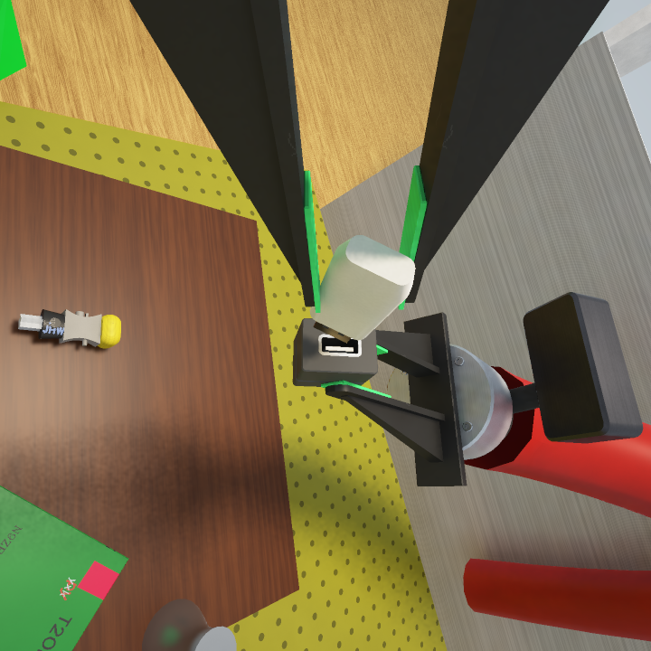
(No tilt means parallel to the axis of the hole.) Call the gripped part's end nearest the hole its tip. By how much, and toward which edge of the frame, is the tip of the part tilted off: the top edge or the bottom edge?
4° toward the top edge
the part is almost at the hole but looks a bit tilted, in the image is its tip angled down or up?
its tip is angled up.
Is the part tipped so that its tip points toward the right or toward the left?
Its tip points toward the right.
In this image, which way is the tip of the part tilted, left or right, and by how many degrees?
Right, 2 degrees
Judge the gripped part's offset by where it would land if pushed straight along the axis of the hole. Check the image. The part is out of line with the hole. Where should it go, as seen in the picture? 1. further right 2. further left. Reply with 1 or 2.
1
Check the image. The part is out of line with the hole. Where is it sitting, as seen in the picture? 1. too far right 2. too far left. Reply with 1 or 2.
2
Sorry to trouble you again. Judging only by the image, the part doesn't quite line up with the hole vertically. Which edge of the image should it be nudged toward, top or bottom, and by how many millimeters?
Bottom, 2.4 mm
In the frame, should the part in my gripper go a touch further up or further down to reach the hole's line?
down
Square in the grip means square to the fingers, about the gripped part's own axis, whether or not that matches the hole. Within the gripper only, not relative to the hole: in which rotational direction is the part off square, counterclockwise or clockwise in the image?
Clockwise
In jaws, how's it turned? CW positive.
+25°
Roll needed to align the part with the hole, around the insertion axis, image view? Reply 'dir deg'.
ccw 23
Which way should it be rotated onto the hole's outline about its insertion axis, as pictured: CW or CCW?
CCW
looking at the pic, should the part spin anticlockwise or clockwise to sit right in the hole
anticlockwise
